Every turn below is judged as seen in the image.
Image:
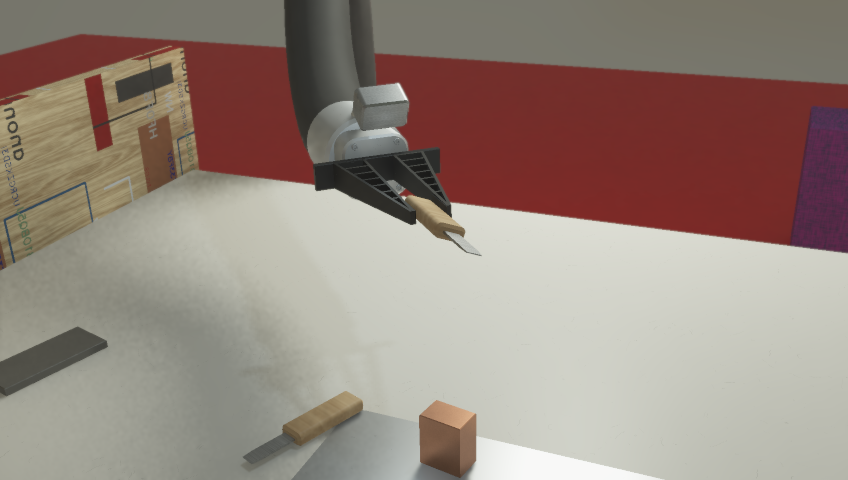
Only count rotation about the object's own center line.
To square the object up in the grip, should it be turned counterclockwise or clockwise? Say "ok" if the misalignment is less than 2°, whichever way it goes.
counterclockwise

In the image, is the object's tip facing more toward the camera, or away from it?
toward
